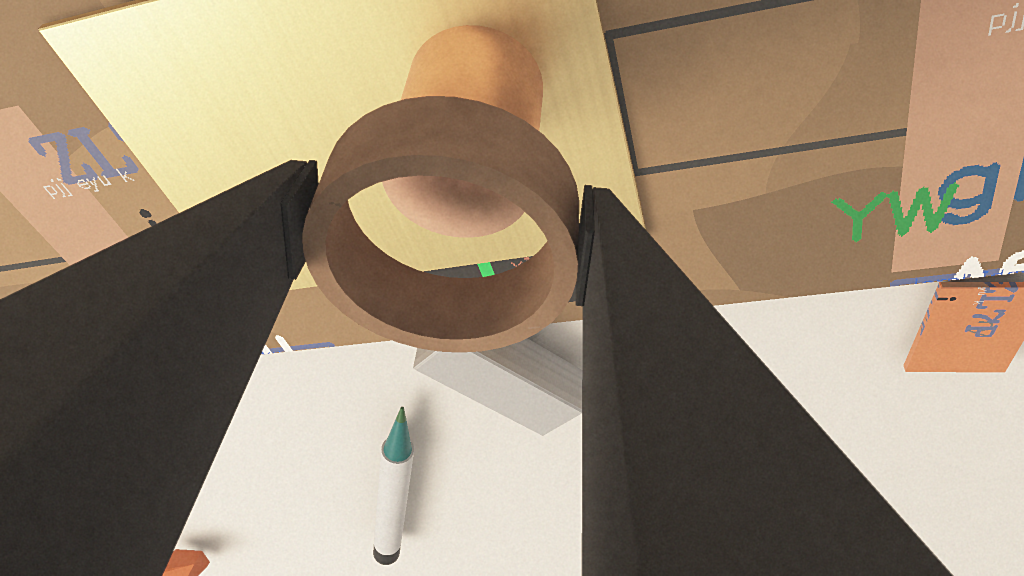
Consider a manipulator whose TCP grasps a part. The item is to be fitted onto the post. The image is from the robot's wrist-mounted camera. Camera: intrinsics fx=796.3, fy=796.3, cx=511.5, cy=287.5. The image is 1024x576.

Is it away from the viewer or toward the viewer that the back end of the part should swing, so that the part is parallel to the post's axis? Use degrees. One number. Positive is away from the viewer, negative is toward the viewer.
1

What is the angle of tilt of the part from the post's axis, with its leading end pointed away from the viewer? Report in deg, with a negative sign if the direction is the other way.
1

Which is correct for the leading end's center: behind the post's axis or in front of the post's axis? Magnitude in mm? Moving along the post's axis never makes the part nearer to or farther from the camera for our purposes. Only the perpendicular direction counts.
in front, 4.1 mm
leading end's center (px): (452, 204)
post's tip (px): (457, 182)
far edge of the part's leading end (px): (435, 288)
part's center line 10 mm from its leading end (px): (443, 248)
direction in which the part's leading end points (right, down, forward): [0.08, -0.73, 0.68]
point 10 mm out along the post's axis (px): (449, 222)
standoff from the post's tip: 10.1 mm
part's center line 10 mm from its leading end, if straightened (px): (442, 249)
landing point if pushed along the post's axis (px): (460, 163)
